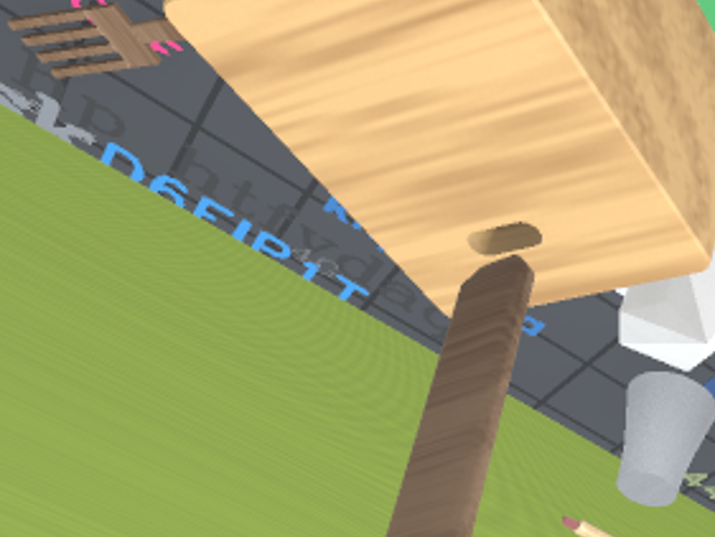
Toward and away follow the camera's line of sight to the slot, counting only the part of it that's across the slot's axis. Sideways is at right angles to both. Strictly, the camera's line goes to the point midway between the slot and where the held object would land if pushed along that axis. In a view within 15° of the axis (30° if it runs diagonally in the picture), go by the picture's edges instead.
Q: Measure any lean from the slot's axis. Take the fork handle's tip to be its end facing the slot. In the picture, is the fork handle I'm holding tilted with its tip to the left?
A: Yes
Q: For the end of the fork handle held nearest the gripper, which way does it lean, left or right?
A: right
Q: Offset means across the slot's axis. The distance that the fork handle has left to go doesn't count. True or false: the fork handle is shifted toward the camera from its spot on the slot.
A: True
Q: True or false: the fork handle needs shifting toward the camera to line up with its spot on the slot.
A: False
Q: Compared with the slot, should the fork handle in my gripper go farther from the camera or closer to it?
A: It should go farther from the camera.
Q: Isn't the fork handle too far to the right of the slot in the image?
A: Yes
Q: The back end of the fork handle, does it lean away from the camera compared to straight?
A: No
